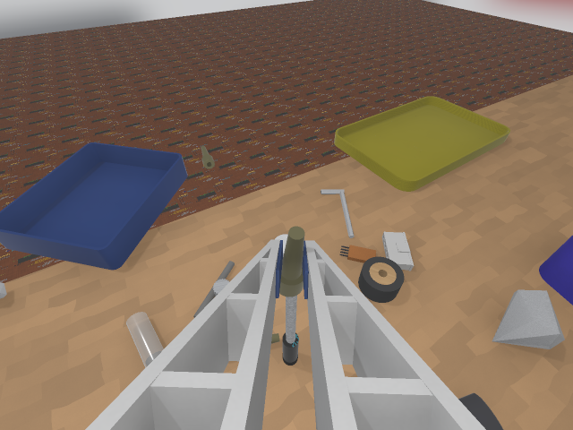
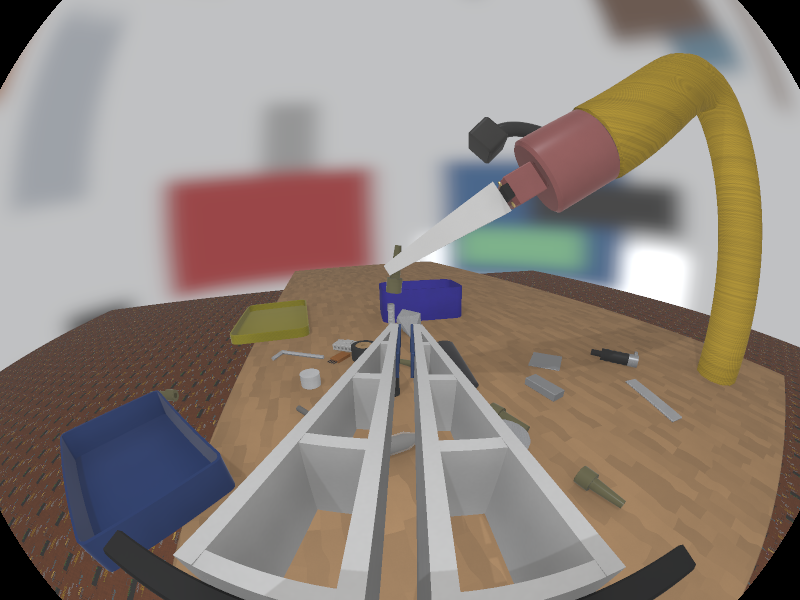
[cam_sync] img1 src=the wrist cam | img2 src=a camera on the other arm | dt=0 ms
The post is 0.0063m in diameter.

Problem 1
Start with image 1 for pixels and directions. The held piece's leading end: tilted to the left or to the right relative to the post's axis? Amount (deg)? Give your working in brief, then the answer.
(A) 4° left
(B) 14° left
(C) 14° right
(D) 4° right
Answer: Leading end at (289,283)
30 mm back along its center line: (293,250)
If it were straight, that would be at (289,243)
The difference has a component of 4.7 px to the right
At about 2.49 px/mm, that's 4.7 / 2.49 = 1.9 mm
Its tail end leans asin(1.9 / 30) = 4° that way, so its leading end points to the left
So: A

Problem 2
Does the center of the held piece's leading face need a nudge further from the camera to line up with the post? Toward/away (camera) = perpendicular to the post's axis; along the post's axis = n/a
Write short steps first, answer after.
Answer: Image 1: leading end at (289,283), post at (291,289)
Image 2: leading end at (393,292), post at (390,303)
Let g be the gap along the axis, d the offset away from image 1's camera, and s the offset to the right in image 1
s ≈ -1.2 mm
In image 1 it looks 3.0 mm out along the axis: 0.51 g + 0.86 d + 0.01 s = 3.0
In image 2 it looks 10.6 mm out along the axis: 0.97 g + 0.07 d + 0.24 s = 10.6
Solving: g = 11.5 mm, d = -3.3 mm
So: yes

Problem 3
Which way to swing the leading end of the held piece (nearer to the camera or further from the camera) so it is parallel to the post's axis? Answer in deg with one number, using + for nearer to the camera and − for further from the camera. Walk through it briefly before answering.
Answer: If it were straight, the held piece would be seen about 32° from end-on
It's seen about 25° from end-on
Its tail end leans 32 - 25 = 7° nearer to the camera, so its leading end points further from the camera
So: 7
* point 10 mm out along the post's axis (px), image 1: (291,278)
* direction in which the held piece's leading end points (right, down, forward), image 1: [-0.06, 0.61, 0.79]
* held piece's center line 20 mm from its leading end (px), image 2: (395,270)
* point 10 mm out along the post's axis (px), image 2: (390,293)
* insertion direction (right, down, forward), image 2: [0.03, 0.97, 0.24]
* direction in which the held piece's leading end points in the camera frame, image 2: [-0.10, 0.97, 0.21]
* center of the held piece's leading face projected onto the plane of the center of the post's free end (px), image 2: (393,304)
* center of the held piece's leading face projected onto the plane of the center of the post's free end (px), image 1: (289,295)
